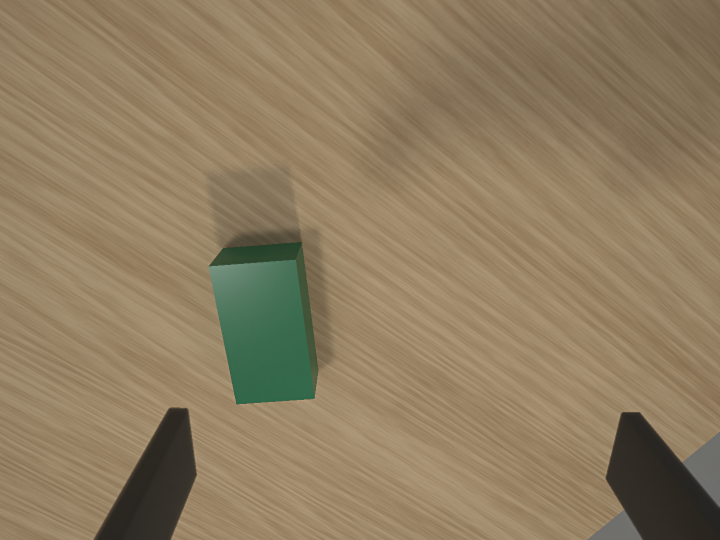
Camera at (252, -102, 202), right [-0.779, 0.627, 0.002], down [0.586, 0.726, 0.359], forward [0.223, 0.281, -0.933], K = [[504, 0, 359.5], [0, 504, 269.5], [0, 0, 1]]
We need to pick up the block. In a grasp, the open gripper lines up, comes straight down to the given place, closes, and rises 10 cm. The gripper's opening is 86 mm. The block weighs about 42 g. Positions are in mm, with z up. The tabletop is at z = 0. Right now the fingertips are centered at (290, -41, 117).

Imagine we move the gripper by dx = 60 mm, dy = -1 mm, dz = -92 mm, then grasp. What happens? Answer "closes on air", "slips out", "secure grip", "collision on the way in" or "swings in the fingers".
closes on air

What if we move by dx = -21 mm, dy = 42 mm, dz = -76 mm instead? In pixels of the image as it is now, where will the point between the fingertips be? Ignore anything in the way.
(501, 342)

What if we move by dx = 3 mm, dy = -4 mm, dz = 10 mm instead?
(381, 475)

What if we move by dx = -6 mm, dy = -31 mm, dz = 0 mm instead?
(331, 320)

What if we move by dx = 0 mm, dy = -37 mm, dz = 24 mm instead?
(257, 388)
